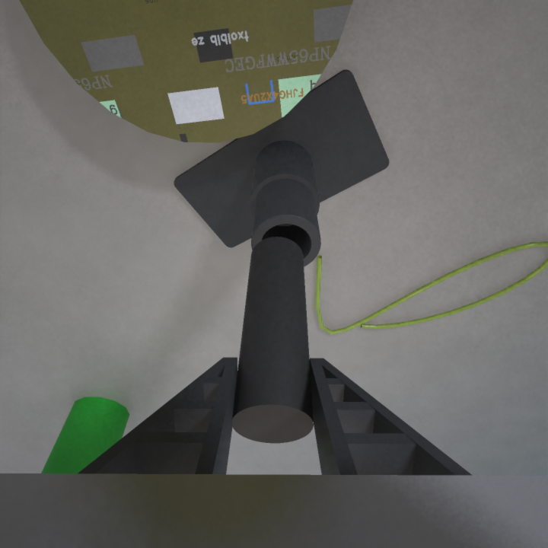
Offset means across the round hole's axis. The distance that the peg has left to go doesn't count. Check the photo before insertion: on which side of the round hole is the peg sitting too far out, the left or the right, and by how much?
The left, 3.4 mm
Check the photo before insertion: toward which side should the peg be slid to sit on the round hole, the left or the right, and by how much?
The right, 3.4 mm
